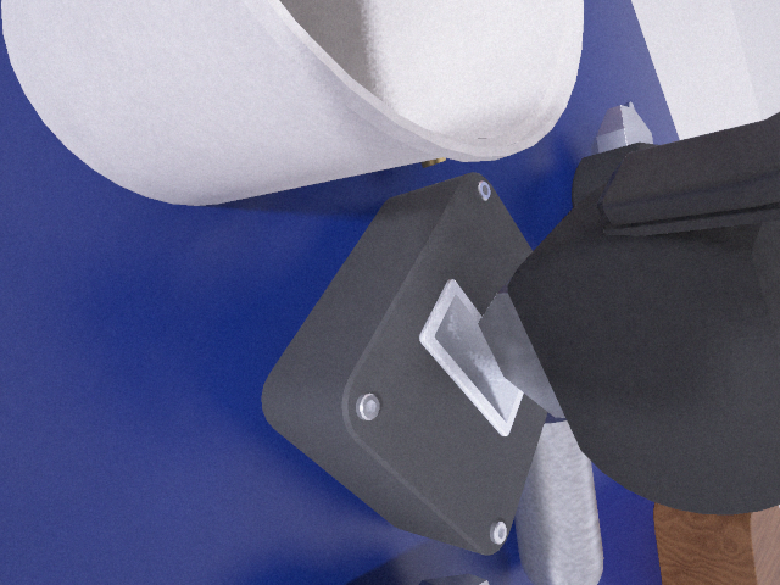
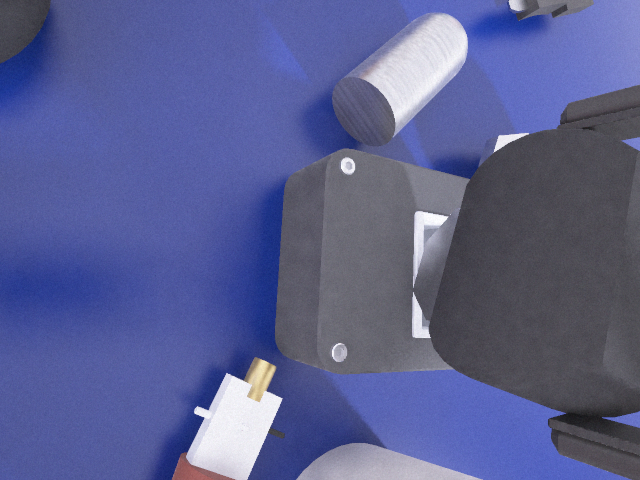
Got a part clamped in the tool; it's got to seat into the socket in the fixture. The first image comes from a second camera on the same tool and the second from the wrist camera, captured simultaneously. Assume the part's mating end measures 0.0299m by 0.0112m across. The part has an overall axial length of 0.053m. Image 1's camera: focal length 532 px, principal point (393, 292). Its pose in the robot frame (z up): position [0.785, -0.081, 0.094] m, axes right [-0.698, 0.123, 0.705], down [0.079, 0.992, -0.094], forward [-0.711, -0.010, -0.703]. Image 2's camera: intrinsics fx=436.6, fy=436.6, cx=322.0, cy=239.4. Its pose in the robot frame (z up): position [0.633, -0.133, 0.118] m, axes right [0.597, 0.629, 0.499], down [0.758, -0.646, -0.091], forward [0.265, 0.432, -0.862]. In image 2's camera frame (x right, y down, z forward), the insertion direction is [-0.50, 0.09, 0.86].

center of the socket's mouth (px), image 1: (482, 360)
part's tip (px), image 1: (497, 343)
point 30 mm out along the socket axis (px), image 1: (625, 360)
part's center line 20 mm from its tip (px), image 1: (582, 339)
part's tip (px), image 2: (426, 269)
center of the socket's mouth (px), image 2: (438, 275)
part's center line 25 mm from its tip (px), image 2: (505, 271)
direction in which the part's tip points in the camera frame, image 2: [-0.52, 0.04, 0.85]
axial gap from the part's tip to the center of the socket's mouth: 1.0 mm
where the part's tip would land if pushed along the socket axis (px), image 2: (423, 269)
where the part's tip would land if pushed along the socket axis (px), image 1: (493, 343)
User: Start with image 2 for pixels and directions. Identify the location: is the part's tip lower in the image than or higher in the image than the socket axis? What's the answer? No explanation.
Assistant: higher
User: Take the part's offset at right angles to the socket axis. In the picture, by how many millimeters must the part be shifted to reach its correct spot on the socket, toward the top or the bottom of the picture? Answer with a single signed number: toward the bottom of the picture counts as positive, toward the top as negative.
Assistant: +1.7 mm
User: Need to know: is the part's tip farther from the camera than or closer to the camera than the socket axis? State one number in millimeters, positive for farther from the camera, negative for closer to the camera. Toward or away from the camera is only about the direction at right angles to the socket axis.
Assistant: -5.3
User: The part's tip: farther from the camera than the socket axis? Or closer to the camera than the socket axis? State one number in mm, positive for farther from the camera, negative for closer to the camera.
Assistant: -5.3
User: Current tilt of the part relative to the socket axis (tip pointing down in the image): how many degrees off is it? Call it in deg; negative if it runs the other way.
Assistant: -3.1
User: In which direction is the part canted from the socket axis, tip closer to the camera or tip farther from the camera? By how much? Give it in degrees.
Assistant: 1.3° closer
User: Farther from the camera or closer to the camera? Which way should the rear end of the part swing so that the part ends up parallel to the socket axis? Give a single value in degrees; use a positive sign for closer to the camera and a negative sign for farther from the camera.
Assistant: 1.3
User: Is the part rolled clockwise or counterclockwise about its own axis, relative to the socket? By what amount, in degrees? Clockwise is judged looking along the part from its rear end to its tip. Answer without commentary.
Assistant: 16.4° clockwise
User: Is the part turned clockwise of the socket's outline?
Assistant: Yes.
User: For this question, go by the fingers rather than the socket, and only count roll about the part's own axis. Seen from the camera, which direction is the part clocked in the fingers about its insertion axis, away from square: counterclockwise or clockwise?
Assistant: clockwise
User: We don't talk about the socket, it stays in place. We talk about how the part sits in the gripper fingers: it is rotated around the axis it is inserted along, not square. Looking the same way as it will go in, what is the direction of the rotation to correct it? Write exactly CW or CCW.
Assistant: CCW
